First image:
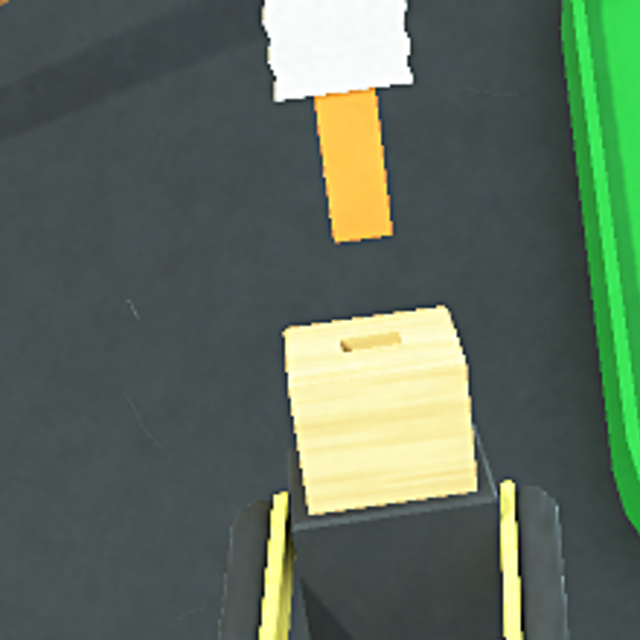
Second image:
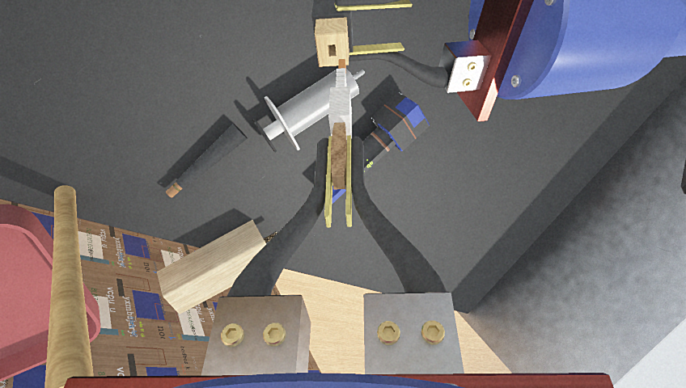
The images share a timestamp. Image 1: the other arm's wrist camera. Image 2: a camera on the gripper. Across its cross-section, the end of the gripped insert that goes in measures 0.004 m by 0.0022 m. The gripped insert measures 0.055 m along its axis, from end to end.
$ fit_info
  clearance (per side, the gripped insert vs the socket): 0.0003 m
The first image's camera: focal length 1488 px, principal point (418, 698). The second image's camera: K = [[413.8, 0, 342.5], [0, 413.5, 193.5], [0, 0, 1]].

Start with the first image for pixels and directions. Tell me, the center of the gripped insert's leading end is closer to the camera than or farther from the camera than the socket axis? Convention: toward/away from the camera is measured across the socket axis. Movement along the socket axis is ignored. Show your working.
The first image: tip at (362, 234), socket at (370, 341)
The second image: tip at (342, 63), socket at (332, 50)
Let g be the gap along the axis, d the offset away from the first image's camera, and s the offset to the right in the first image
s ≈ 0.4 mm
In the first image it looks 7.3 mm out along the axis: 0.93 g + 0.36 d = 7.3
In the second image it looks 3.9 mm across the axis (right is positive): -0.99 d - 0.12 s = 3.9
Solving: g = 9.4 mm, d = -4.0 mm
Answer: Closer
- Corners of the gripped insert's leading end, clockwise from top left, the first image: (332, 233), (389, 225), (392, 235), (334, 243)
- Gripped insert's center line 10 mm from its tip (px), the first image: (343, 84)
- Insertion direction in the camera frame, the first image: [0.10, 0.81, 0.57]
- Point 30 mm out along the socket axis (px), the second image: (328, 101)
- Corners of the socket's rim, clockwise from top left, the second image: (327, 44), (335, 44), (336, 56), (328, 56)
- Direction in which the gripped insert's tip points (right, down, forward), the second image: [0.02, -0.76, 0.64]
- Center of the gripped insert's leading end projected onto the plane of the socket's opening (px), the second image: (342, 49)
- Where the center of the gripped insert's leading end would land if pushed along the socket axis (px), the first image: (378, 360)
